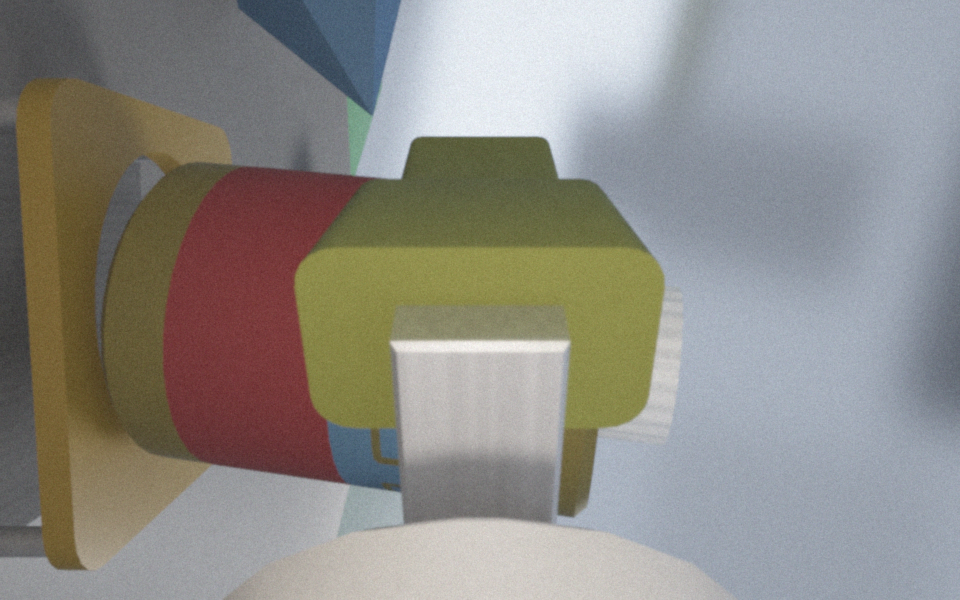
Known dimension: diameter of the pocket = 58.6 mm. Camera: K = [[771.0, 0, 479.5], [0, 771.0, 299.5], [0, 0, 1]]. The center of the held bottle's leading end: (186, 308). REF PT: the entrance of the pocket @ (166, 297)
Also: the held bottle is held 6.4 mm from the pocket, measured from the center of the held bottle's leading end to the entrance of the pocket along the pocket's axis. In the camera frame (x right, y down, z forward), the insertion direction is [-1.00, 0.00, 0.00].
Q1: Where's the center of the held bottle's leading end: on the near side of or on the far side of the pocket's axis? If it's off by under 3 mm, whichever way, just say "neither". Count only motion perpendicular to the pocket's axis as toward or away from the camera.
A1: near side
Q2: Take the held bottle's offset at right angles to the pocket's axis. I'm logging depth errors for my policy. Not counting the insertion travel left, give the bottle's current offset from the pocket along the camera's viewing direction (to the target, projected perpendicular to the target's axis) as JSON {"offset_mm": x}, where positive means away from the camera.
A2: {"offset_mm": -6.3}
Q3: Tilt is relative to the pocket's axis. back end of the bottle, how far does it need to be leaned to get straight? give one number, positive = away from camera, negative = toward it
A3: +8°
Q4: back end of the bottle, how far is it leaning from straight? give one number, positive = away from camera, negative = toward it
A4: -8°
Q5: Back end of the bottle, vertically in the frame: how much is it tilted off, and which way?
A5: 6°, down
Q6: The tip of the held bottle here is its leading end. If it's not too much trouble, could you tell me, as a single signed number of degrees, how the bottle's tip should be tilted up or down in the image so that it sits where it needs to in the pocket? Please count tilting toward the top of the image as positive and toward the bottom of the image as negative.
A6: -6°
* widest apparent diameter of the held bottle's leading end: 274 px
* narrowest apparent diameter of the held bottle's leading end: 142 px
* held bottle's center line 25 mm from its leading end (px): (308, 322)
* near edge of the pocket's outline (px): (95, 296)
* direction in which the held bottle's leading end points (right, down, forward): [-0.98, -0.11, 0.14]
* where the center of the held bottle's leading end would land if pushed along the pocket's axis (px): (153, 308)
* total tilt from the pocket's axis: 10°
